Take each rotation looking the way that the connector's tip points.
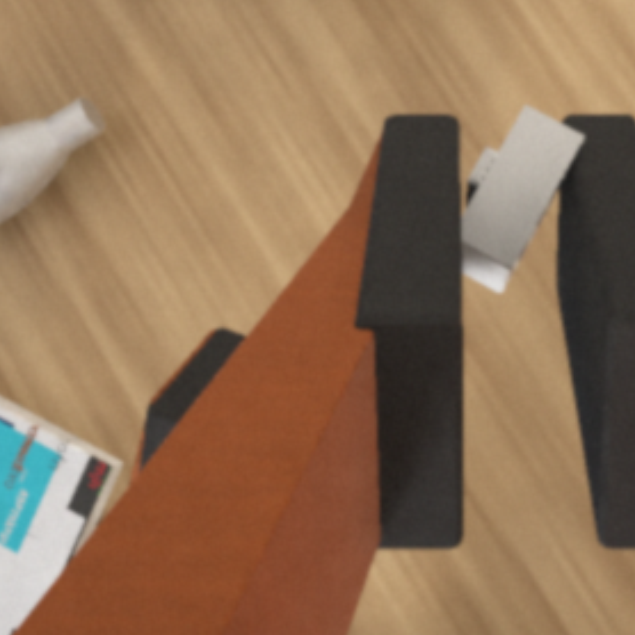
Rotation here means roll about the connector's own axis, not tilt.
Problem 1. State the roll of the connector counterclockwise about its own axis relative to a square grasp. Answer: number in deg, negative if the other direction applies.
-29
